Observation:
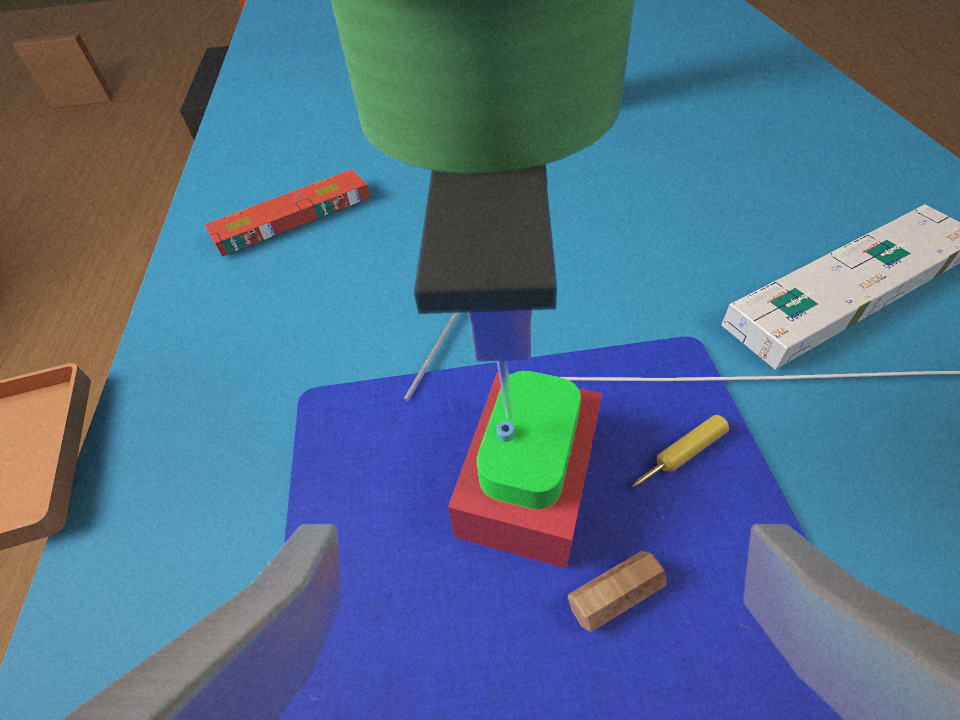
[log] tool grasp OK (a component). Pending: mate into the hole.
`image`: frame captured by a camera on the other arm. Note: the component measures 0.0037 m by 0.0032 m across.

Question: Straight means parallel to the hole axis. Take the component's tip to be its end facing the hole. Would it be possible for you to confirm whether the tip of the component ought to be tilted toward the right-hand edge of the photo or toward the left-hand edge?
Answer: It ought to be tilted toward the left-hand edge.
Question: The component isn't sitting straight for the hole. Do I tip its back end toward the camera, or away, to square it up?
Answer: Away
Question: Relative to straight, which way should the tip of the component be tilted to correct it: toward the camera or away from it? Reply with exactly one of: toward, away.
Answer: toward
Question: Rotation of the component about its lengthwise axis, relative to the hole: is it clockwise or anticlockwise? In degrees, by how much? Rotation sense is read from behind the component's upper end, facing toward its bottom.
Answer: Unclear from this view: somewhere between 1° clockwise and 32° anticlockwise. I'd look again from closer, or from another side.
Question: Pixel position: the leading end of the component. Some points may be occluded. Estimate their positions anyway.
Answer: [510, 416]
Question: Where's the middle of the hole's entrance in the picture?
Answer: [505, 427]
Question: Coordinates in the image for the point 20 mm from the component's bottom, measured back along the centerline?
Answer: [506, 392]
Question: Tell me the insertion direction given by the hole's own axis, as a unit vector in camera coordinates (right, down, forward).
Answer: [0.05, 0.64, 0.77]
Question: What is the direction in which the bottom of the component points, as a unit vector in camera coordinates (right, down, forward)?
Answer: [0.12, 0.56, 0.82]
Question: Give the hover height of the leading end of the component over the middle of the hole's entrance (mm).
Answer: 7.9
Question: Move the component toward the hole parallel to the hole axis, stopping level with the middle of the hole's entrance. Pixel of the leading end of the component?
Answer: [510, 426]
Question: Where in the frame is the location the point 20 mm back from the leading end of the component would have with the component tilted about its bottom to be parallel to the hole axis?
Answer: [509, 388]
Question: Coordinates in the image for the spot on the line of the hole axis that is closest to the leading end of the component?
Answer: [505, 417]
